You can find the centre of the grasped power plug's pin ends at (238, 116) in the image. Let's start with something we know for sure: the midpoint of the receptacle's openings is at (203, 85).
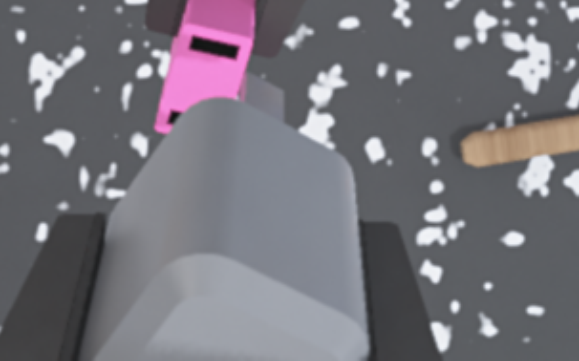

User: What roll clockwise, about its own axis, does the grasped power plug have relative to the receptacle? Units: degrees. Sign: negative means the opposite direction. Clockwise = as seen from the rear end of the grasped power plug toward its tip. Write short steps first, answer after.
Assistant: Across its tip, its midline runs from (219, 106) to (257, 126)
Matched to the receptacle, that would run from (217, 112) to (259, 121)
So it's rolled about 17° clockwise
Answer: 17

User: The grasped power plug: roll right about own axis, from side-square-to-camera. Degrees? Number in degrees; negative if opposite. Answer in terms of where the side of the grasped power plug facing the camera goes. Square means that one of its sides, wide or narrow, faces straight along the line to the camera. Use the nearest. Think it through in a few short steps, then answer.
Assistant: Across its tip, its midline runs from (219, 106) to (257, 126)
Square to the camera, that would run from (216, 115) to (260, 117)
So it's rolled about 29° right
Answer: 29

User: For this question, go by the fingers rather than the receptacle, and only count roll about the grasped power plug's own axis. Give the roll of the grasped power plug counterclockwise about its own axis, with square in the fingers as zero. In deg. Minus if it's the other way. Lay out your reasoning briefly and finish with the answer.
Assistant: Across its tip, its midline runs from (219, 106) to (257, 126)
Square in the fingers, that would run from (216, 115) to (260, 117)
So it's rolled about 29° clockwise
Answer: -29

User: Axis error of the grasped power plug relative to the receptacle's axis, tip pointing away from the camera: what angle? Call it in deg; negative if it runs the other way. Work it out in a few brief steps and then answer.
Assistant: Tip at (238, 116)
30 mm back along its center line: (227, 261)
If it were straight, that would be at (227, 254)
The difference has a component of 7.8 px away from the camera
At about 7.29 px/mm, that's 7.8 / 7.29 = 1.1 mm
Its rear end leans asin(1.1 / 30) = 2° that way, so its tip points towards the camera
Answer: -2

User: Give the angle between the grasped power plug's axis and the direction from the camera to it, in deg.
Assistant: 33°

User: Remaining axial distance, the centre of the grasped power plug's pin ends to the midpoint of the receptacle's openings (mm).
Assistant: 7.2 mm

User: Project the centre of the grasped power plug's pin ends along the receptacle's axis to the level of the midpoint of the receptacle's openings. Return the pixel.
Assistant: (240, 90)
